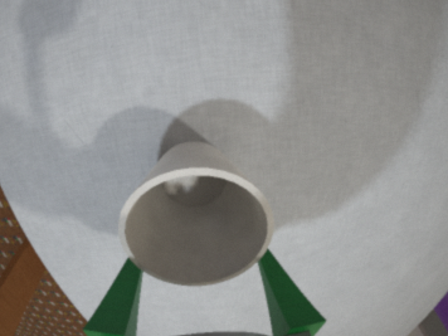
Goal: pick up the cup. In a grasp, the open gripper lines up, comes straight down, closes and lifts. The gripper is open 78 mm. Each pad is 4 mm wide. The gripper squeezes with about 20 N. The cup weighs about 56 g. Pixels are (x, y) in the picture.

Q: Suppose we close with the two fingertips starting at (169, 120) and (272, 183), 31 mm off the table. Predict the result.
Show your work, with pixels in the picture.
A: Way in: clear.
The fingers overlap it by 40 mm from their tips.
They meet a corner or a slope.
That's too steep for friction to hold.
Answer: It slips out as the fingers close.
